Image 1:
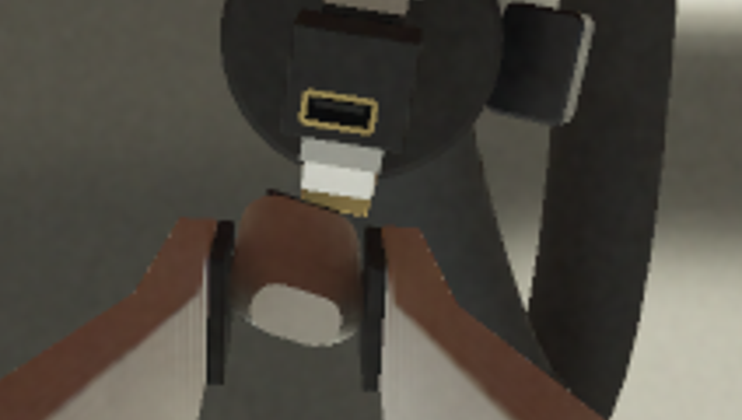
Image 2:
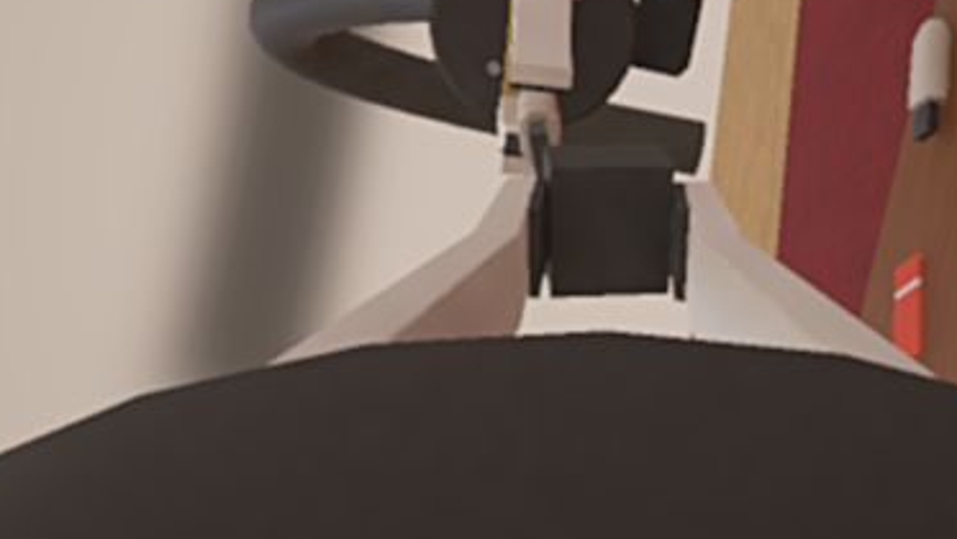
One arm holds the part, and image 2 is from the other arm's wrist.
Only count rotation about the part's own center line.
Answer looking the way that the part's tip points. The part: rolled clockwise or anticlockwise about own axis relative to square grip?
clockwise
